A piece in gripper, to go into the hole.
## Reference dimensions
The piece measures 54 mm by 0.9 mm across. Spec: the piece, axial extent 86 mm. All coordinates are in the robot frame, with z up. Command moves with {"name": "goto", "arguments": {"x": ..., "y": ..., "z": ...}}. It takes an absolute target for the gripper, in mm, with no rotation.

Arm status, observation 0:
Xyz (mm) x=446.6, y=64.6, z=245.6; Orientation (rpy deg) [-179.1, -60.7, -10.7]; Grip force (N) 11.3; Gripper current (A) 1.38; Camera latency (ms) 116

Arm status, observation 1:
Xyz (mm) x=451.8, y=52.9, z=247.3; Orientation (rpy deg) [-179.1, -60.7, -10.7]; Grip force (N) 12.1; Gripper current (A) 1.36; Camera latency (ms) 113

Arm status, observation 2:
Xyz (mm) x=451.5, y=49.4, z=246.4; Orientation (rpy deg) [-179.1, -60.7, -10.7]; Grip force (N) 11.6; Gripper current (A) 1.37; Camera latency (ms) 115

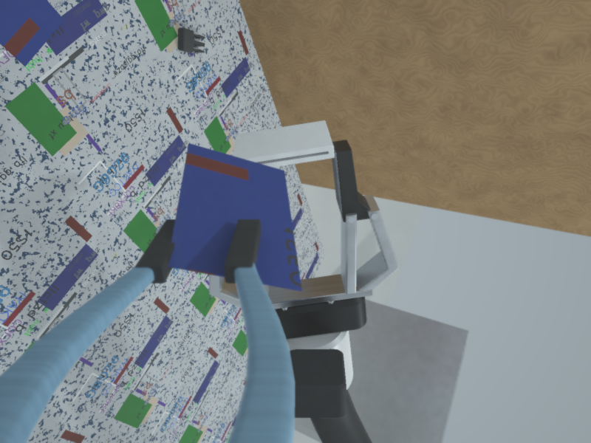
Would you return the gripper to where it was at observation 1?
{"name": "goto", "arguments": {"x": 451.8, "y": 52.9, "z": 247.3}}
